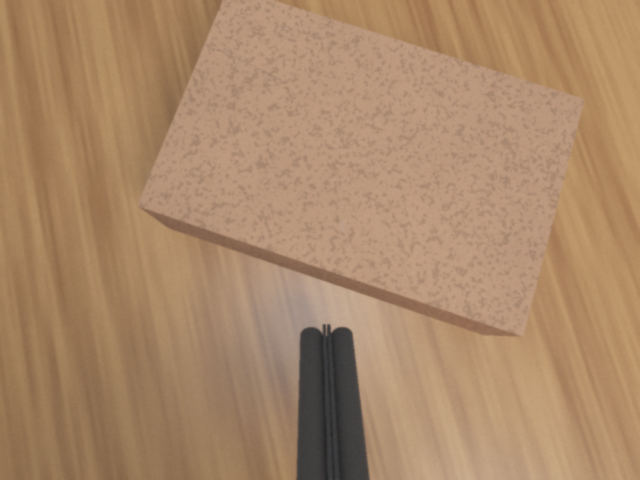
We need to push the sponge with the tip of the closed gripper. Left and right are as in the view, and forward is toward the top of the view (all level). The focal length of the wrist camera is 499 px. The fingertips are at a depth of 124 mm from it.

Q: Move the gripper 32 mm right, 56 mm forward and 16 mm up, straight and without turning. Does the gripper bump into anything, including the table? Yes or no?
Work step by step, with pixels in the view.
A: Path of the gripper's tip: [325, 359] to [460, 122]
Height above the table: 12 mm to 27 mm
After 12 mm, a finger hits the sponge at [369, 285].
Answer: Yes
